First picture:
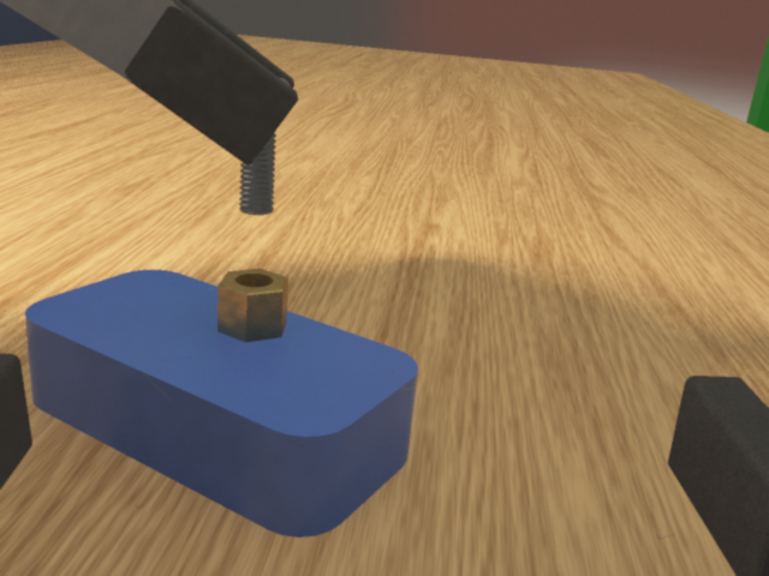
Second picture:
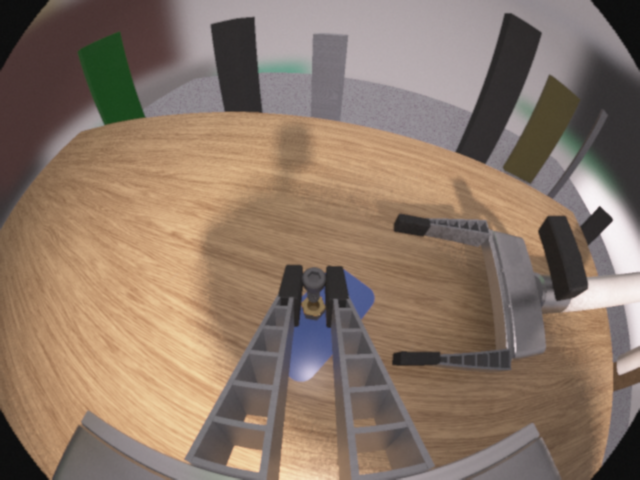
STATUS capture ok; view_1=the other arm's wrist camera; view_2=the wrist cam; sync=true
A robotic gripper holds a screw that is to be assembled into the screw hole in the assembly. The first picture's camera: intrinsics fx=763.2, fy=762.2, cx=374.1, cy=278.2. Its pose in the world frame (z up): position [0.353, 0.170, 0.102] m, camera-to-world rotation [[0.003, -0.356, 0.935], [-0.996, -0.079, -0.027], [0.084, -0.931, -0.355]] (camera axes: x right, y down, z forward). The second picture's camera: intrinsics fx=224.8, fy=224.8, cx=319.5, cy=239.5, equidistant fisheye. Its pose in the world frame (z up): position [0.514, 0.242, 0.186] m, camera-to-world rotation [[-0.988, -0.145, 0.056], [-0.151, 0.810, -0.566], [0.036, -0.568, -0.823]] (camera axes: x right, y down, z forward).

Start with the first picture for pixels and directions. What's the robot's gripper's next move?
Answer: It's lined up and straight, so guide it straight in.
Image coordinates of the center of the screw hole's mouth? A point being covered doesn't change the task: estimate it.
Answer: (254, 280)
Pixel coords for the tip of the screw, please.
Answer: (256, 210)
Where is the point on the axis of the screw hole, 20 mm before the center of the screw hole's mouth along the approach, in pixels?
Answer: (256, 197)
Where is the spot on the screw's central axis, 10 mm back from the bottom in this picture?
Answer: (257, 167)
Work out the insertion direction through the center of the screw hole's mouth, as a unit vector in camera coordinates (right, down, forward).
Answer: [-0.08, 0.93, 0.35]
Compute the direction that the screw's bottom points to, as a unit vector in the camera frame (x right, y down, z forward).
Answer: [-0.08, 0.93, 0.35]
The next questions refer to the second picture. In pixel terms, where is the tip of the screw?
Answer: (313, 296)
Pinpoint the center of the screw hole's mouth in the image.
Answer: (313, 305)
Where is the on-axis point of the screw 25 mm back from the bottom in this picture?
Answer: (314, 280)
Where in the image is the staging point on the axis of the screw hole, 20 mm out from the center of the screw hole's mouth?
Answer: (313, 295)
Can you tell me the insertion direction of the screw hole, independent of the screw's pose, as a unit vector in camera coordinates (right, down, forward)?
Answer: [-0.04, 0.57, 0.82]
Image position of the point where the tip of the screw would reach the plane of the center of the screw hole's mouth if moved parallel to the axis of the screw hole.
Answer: (313, 305)
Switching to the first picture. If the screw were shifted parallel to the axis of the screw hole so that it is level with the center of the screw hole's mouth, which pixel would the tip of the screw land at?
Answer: (254, 280)
